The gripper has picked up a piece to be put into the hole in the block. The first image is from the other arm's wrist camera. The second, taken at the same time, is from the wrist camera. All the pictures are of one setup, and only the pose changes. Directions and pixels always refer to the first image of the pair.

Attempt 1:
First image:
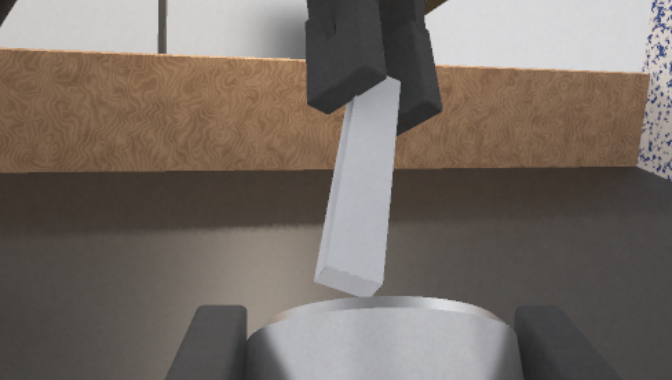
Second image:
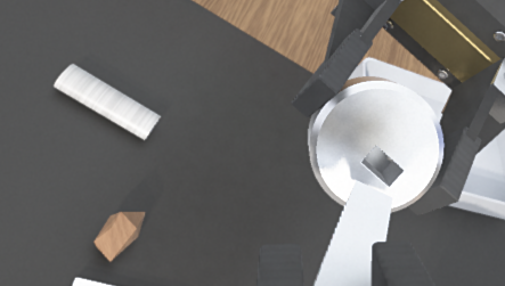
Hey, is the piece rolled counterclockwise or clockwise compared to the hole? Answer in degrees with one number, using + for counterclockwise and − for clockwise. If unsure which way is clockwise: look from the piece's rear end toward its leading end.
19.3
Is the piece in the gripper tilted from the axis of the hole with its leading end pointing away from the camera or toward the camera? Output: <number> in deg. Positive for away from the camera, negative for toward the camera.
-13.1
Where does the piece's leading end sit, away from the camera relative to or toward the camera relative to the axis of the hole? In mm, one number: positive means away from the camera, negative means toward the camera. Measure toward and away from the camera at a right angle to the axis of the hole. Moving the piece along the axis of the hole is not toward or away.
8.8
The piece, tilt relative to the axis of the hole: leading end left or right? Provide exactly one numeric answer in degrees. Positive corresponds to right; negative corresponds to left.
-7.4
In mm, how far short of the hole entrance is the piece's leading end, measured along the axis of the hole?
12.0 mm

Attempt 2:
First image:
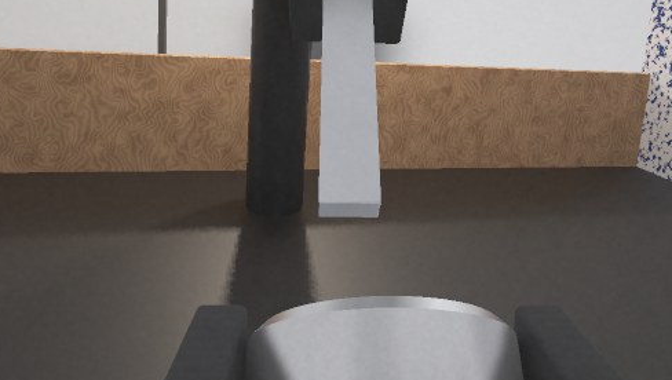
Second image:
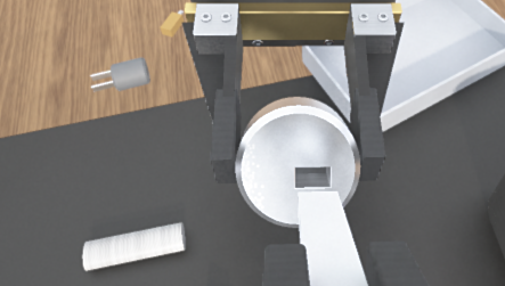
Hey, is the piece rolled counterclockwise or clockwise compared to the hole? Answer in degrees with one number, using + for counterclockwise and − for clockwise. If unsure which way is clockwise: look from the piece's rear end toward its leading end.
0.0
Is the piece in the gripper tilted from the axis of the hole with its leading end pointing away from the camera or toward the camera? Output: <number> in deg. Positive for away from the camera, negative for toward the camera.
0.0
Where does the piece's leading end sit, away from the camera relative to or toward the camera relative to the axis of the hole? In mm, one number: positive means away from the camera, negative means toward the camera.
0.0
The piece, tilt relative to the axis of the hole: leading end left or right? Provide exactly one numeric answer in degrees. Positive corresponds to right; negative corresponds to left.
0.0
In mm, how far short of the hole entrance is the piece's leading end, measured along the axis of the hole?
23.7 mm

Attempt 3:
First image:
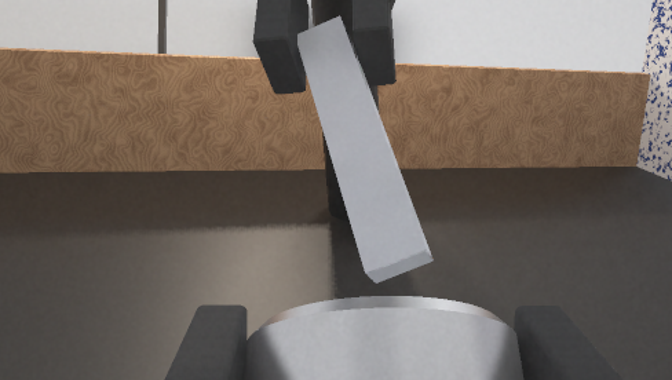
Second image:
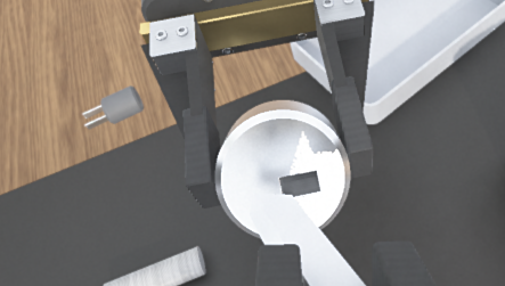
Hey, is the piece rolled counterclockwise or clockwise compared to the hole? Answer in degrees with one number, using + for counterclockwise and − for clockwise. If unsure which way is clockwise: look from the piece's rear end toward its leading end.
-20.7
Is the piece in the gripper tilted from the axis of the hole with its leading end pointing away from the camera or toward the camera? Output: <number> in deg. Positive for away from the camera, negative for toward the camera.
-1.7
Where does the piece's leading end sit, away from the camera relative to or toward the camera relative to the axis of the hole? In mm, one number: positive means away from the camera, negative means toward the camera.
0.9
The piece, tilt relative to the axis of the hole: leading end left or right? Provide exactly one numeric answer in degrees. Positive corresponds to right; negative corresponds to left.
14.8
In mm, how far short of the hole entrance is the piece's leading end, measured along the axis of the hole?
12.2 mm

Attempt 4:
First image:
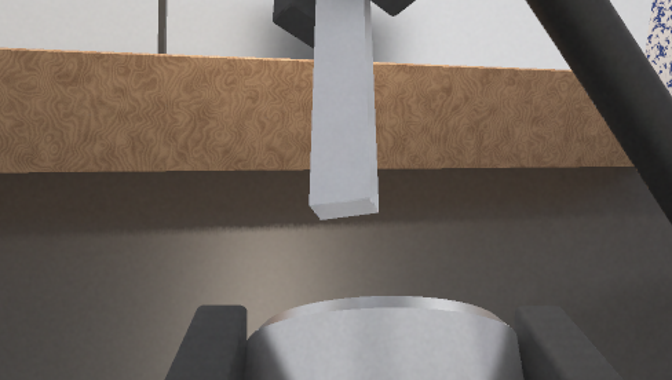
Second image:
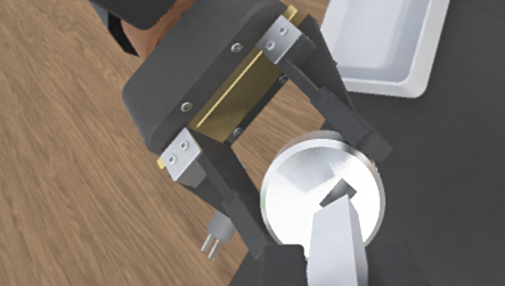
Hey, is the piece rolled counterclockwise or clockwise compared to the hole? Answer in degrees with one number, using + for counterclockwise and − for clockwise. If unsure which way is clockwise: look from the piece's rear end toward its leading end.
-18.8
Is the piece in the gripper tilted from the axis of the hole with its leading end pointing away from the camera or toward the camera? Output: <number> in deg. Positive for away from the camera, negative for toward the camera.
0.0
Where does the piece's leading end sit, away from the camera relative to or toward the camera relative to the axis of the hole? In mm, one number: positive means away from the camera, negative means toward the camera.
-2.2
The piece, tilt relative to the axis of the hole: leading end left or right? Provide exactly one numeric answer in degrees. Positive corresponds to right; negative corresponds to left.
0.0
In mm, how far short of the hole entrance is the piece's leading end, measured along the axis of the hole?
22.8 mm

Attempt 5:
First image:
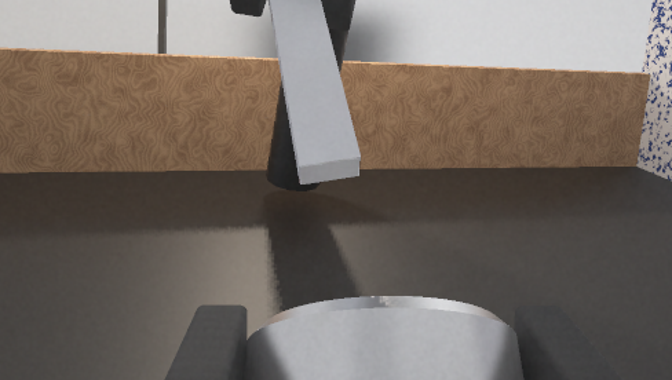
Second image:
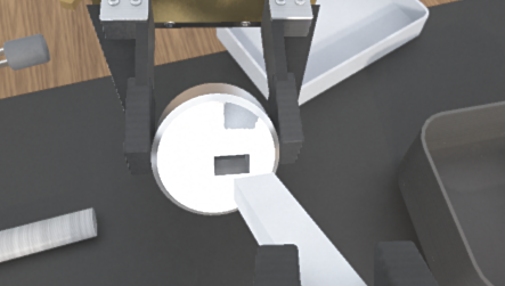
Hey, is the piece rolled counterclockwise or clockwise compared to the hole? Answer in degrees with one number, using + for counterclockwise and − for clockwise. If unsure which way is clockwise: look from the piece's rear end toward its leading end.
0.0
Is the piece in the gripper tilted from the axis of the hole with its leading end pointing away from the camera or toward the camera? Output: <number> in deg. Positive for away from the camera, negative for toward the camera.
-3.8
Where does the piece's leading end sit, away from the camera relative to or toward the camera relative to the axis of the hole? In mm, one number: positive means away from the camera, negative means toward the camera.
-4.5
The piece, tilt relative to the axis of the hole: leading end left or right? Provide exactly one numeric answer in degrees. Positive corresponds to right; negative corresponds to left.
11.0
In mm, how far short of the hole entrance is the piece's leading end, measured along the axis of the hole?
29.8 mm

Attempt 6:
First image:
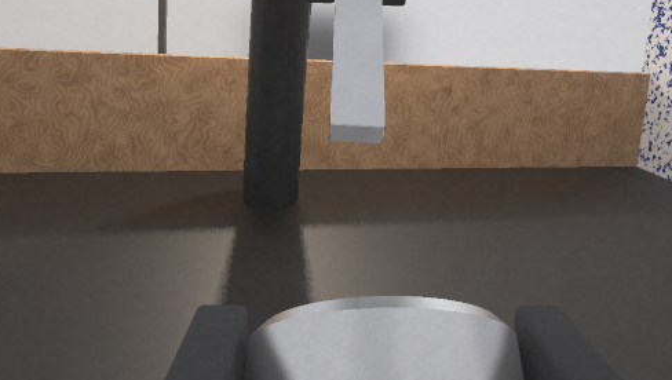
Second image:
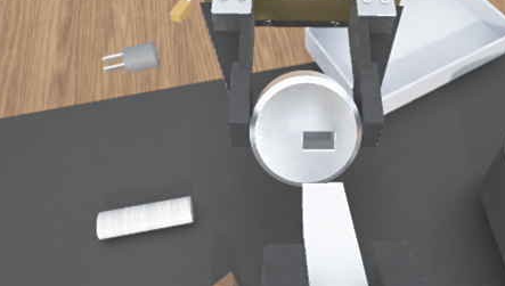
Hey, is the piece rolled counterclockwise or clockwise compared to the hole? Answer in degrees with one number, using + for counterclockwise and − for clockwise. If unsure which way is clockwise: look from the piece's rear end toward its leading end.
1.0
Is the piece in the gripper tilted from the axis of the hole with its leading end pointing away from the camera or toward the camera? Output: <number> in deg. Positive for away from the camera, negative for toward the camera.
-2.5
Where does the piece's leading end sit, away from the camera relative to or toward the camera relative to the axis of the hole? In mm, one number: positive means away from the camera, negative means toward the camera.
5.1
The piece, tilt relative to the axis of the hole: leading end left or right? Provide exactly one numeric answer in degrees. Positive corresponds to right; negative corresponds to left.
-1.3
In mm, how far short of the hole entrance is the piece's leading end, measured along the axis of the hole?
44.3 mm
